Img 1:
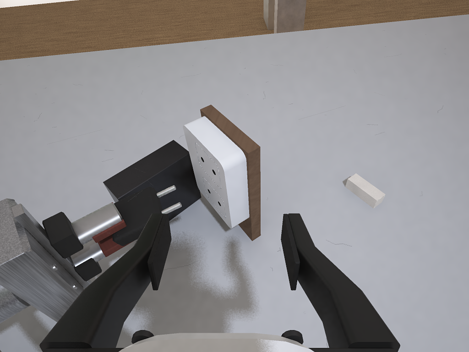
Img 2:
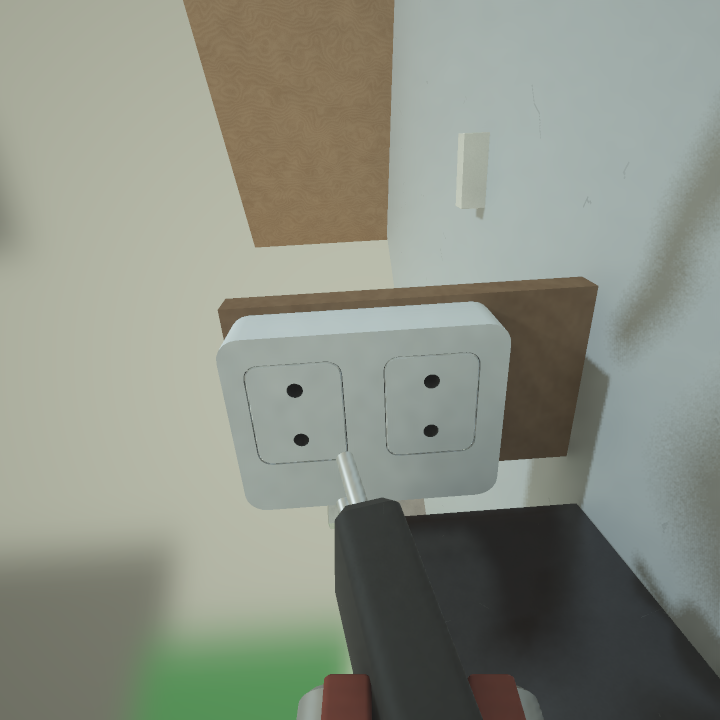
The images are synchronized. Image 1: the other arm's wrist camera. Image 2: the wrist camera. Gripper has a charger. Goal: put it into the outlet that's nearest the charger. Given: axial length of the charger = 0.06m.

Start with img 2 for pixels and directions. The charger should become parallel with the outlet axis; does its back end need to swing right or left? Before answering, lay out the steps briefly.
Tip at (343, 479)
50 mm back along its center line: (411, 711)
If it were straight, that would be at (346, 694)
The difference has a component of 72.9 px right
At about 5.92 px/mm, that's 72.9 / 5.92 = 12.3 mm
Its back end leans asin(12.3 / 50) = 14° that way, so its tip points left
Final answer: left

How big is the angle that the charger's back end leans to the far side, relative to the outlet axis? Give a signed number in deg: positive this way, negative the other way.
12

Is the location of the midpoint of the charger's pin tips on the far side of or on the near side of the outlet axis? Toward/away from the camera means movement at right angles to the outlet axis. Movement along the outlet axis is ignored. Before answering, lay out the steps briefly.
Img 2: tip at (343, 479), outlet at (298, 416)
Img 1: tip at (178, 195), outlet at (208, 165)
Let g be the gap along the axis, d the offset away from img 2's camera, and s the offset to the right in img 2
s ≈ 14.3 mm
In img 2 it looks 14.6 mm out along the axis: 0.56 g + 0.83 d - 0.07 s = 14.6
In img 1 it looks 34.1 mm out along the axis: 0.96 g + 0.16 d + 0.23 s = 34.1
Solving: g = 32.6 mm, d = -3.2 mm
Final answer: near side

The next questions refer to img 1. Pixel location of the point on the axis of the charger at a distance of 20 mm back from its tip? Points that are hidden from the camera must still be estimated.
(156, 205)

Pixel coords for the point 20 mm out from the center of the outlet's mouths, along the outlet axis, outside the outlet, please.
(187, 176)

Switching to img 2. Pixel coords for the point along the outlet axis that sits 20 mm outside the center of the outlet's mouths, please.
(292, 455)

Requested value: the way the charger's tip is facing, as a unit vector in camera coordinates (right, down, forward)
[-0.27, -0.62, 0.74]

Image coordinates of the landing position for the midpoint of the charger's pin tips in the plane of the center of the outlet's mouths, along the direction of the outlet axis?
(342, 410)

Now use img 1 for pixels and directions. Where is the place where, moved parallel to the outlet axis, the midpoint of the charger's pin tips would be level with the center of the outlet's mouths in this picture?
(210, 177)

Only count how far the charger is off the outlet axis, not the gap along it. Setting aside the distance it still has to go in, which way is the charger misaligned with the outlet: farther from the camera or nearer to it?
Farther

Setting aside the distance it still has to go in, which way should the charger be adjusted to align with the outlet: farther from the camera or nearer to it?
Nearer
